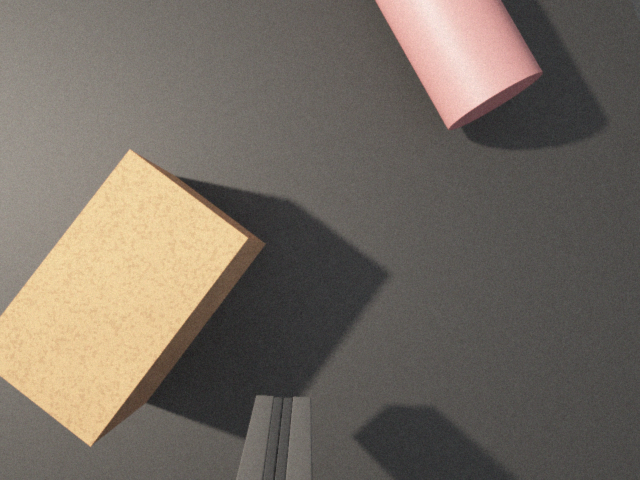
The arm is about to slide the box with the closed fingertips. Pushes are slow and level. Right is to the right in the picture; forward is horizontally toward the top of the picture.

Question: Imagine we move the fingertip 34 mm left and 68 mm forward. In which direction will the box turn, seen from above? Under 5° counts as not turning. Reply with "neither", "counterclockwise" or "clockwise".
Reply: counterclockwise
